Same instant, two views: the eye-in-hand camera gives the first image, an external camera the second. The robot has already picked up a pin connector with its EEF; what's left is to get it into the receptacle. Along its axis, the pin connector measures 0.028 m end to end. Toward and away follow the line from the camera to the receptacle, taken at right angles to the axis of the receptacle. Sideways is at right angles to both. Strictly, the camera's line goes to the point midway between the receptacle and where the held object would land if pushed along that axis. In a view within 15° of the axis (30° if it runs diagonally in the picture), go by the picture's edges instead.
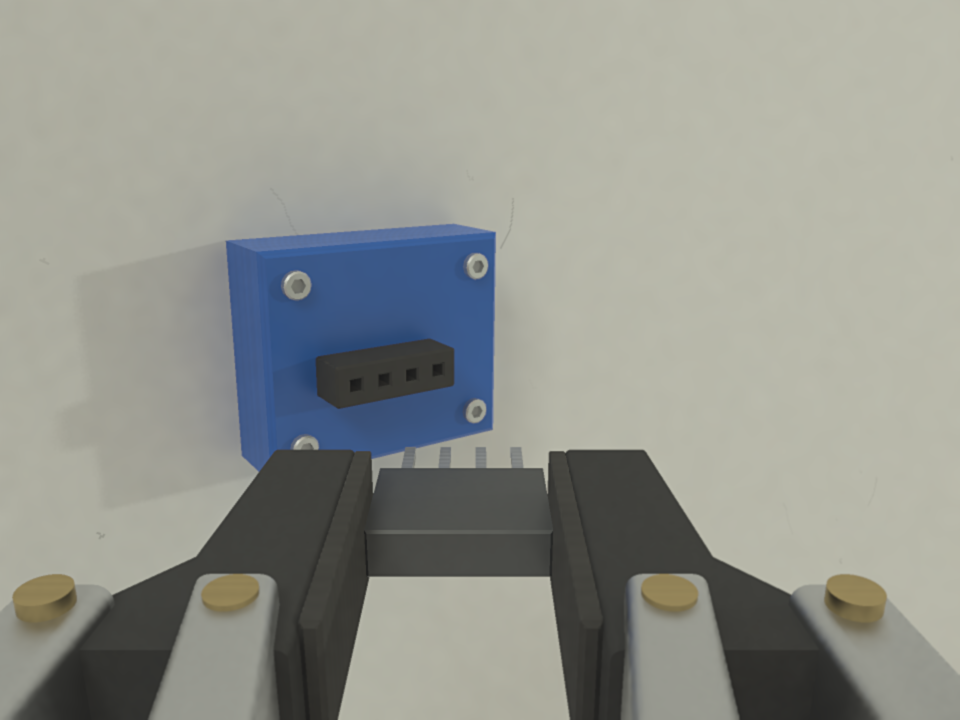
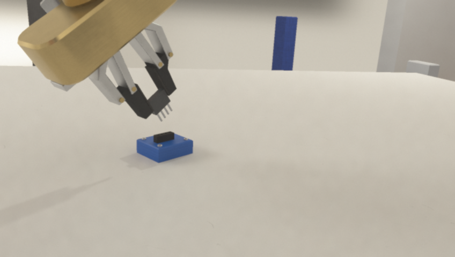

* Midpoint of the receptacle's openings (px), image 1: [398, 377]
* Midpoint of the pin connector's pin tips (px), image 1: [463, 451]
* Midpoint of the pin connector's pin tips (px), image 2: [166, 115]
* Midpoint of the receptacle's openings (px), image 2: [164, 133]
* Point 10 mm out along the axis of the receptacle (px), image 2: [164, 124]
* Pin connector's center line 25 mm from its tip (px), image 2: [155, 97]
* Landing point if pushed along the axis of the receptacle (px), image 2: [166, 135]
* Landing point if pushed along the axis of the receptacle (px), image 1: [394, 411]
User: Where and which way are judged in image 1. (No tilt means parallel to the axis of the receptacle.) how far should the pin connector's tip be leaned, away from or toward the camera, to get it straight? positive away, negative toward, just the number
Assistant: -28°
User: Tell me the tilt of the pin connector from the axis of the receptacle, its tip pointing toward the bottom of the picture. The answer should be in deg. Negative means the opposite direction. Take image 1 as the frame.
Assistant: -21
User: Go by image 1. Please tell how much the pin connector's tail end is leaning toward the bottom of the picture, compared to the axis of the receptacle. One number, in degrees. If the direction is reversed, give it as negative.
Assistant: 21
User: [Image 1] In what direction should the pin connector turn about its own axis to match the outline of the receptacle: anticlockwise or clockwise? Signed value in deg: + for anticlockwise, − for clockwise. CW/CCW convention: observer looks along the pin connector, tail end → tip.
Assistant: -1
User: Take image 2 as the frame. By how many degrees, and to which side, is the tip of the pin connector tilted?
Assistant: 25° to the right
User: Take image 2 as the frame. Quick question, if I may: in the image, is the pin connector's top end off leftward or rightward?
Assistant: It is off 25° leftward.
